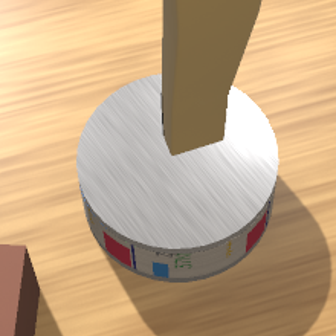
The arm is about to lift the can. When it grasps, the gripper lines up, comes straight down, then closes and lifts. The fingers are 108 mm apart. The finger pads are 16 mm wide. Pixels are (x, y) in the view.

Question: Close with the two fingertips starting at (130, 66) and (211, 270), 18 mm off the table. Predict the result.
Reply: It's held firmly, and lifts cleanly.
